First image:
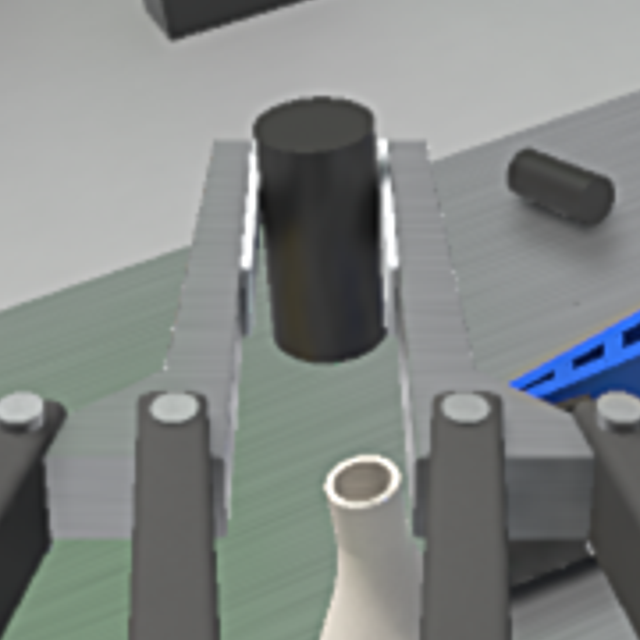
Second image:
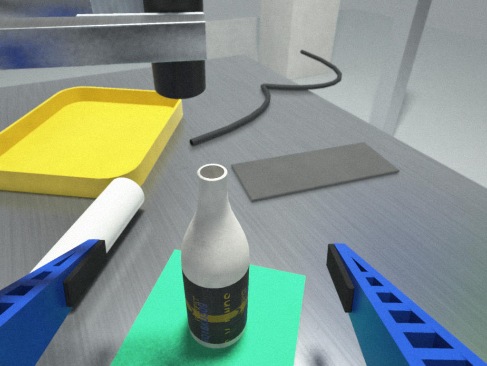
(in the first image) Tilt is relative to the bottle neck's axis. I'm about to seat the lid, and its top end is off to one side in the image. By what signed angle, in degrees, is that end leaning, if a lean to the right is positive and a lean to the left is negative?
6°
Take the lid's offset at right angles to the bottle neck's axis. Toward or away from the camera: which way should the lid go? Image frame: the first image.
Away from the camera
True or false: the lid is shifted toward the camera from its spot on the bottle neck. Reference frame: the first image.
True
